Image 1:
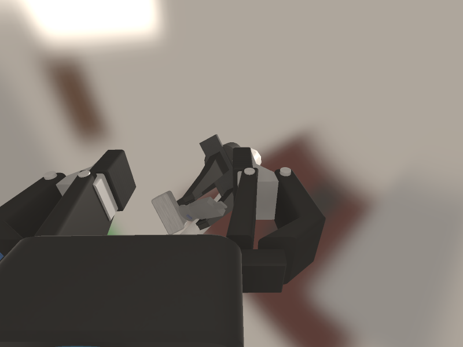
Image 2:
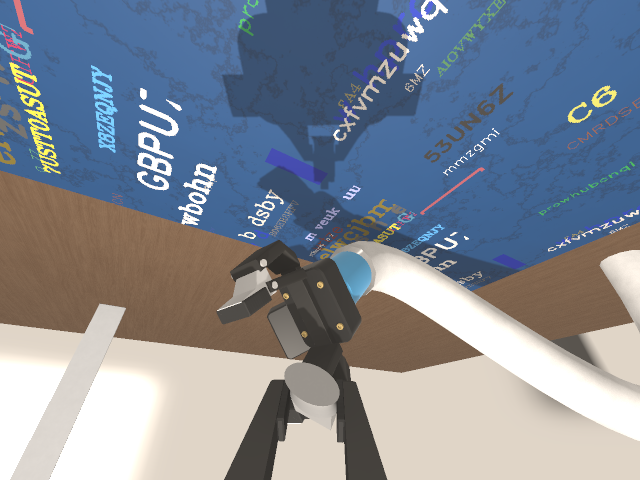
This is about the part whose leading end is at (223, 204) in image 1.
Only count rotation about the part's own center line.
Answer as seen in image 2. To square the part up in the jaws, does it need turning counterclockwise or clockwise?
Counterclockwise
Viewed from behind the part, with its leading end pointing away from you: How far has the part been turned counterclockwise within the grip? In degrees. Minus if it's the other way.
-24
